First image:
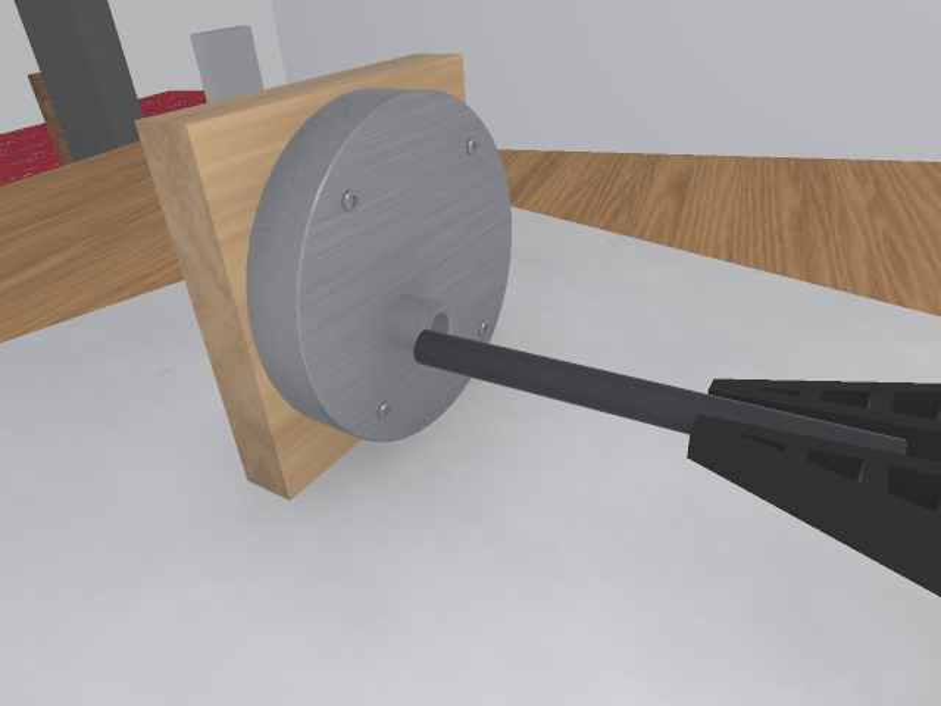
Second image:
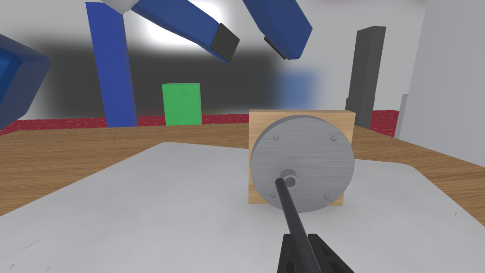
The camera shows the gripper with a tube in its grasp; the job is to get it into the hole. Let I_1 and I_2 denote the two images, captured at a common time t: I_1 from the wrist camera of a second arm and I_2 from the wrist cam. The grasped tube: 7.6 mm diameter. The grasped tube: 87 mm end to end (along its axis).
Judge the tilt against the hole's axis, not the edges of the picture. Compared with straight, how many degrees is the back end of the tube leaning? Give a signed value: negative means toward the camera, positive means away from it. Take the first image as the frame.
+2.1°

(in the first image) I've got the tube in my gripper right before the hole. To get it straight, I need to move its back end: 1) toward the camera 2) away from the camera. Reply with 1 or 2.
1

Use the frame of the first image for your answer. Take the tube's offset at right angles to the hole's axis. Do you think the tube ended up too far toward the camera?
Yes

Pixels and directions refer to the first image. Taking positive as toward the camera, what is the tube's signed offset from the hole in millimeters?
+7 mm

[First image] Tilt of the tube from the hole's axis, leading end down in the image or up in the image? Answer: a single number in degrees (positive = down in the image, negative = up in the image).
1.5

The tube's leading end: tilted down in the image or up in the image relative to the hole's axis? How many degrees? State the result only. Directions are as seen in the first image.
Down, 1.5 degrees
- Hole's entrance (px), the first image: (441, 331)
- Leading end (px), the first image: (424, 346)
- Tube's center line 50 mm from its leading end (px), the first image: (657, 404)
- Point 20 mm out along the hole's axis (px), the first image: (520, 351)
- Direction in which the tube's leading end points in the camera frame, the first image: [-0.86, -0.21, 0.46]
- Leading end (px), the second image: (279, 182)
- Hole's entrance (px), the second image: (290, 182)
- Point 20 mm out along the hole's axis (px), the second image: (295, 197)
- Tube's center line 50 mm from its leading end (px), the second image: (296, 227)
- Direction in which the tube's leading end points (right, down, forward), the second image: [0.00, -0.27, 0.96]
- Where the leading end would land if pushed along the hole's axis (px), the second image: (279, 181)
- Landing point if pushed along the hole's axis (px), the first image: (419, 345)
